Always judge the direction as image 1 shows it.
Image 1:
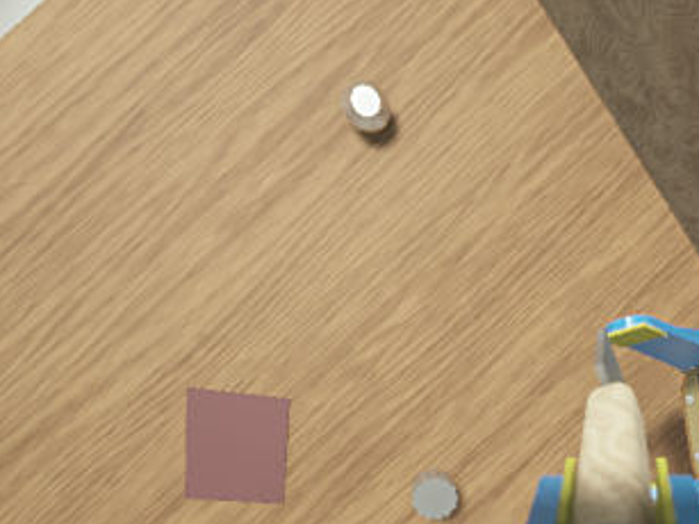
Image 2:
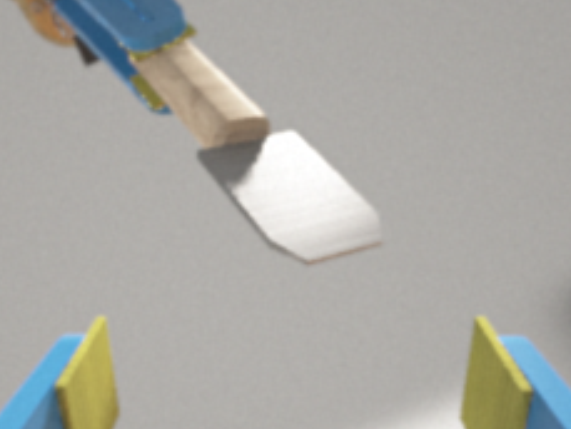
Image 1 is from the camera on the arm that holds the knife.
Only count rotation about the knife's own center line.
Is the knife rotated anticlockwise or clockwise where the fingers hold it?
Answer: anticlockwise
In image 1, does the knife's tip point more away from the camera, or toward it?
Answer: away
